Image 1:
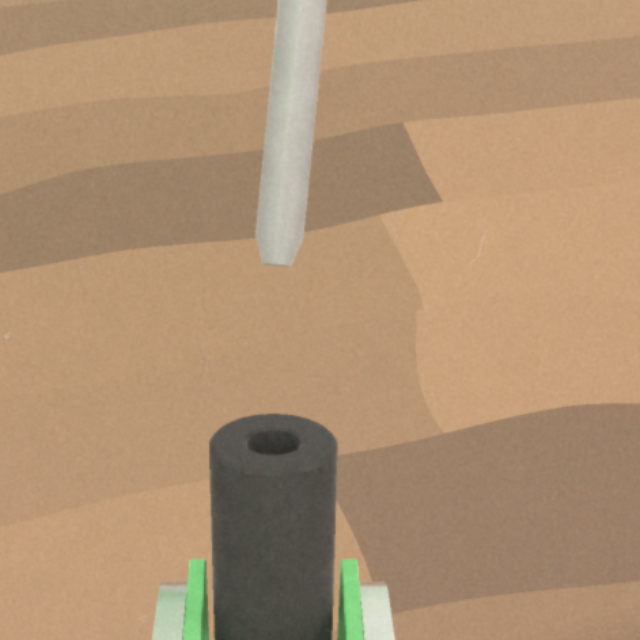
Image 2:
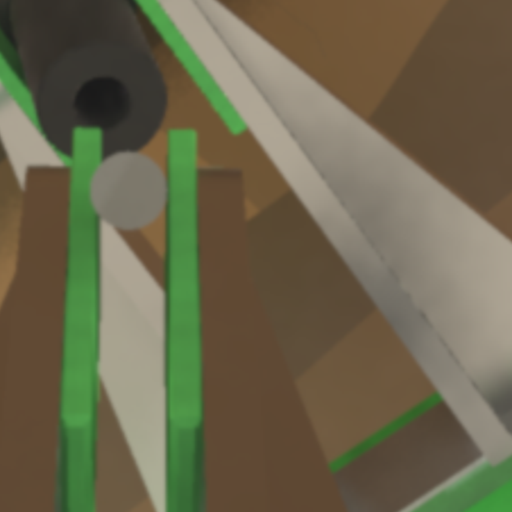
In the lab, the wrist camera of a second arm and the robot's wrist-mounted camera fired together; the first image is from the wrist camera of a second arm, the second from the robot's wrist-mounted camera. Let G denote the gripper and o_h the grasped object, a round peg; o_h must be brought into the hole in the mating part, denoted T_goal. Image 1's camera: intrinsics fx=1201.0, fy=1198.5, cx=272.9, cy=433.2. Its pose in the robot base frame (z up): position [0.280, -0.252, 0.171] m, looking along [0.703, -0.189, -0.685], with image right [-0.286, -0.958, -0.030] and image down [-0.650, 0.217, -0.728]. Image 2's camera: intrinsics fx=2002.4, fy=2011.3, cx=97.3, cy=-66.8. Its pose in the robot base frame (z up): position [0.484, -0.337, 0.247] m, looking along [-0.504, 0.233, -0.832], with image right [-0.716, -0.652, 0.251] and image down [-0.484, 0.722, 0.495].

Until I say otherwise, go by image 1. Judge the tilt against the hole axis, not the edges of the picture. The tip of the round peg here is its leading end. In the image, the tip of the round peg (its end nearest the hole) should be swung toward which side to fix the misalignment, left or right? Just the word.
right
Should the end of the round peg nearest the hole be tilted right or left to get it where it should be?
right
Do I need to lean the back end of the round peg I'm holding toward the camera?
Yes.
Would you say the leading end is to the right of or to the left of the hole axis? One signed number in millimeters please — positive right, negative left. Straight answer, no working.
0.3
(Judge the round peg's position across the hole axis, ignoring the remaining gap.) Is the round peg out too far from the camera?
No
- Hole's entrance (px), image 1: (273, 440)
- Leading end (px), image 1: (276, 265)
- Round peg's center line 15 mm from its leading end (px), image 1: (291, 112)
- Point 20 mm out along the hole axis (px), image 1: (273, 264)
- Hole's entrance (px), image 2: (102, 103)
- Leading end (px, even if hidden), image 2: (142, 191)
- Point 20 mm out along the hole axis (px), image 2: (130, 180)
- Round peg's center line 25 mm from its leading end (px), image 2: (138, 191)
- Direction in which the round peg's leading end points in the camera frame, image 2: [0.03, 0.13, 0.99]
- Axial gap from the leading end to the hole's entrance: 20.4 mm
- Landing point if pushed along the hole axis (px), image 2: (112, 112)
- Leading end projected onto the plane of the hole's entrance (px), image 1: (276, 447)
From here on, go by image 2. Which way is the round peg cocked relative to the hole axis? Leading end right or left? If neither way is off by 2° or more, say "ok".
ok
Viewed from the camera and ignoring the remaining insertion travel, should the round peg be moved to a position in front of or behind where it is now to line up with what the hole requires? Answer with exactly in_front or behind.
in_front
